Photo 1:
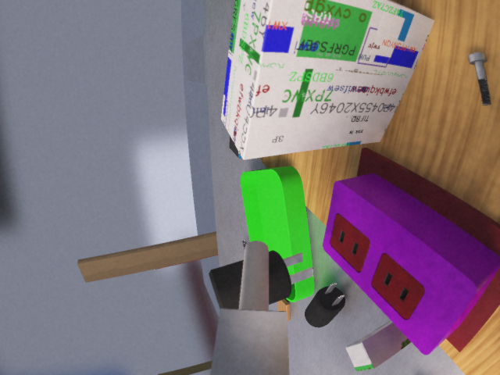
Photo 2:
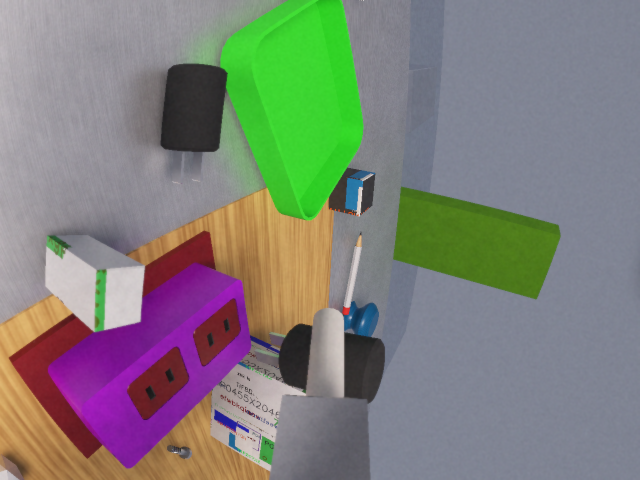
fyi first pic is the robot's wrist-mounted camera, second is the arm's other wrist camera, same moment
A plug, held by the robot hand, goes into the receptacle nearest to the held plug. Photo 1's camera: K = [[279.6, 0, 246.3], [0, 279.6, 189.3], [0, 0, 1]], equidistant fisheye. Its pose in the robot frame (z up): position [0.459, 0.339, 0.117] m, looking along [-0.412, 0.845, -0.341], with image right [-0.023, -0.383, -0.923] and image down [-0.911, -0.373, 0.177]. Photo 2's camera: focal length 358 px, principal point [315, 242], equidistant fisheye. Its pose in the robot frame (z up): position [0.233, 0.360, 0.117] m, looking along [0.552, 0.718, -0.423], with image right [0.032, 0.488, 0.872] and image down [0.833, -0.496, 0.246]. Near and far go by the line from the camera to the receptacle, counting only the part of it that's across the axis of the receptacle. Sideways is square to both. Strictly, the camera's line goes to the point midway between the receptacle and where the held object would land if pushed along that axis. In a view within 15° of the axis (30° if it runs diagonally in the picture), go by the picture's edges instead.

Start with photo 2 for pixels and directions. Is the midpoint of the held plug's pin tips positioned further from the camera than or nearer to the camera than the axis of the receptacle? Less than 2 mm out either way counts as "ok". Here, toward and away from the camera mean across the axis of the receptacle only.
Nearer
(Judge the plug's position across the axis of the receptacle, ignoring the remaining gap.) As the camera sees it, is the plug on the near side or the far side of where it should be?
the near side
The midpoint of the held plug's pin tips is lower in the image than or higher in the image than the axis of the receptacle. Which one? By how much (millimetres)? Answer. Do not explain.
Higher, 3.6 mm
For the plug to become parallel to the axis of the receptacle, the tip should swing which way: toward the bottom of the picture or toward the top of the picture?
Up
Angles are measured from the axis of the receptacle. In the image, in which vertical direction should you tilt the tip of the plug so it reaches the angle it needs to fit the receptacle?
Up
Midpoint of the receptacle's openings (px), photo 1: [348, 242]
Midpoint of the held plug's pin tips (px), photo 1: [307, 263]
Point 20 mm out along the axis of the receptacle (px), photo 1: [321, 252]
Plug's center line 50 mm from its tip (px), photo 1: [222, 293]
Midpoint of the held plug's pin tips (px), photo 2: [263, 346]
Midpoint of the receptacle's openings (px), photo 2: [218, 332]
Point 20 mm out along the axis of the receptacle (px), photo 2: [249, 347]
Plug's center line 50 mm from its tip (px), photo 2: [368, 371]
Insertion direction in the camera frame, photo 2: [-0.87, -0.25, 0.42]
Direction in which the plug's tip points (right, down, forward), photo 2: [-0.90, -0.09, 0.43]
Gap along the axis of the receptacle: 28.5 mm
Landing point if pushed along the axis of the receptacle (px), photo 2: [217, 323]
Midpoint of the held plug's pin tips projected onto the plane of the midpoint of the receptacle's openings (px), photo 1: [345, 249]
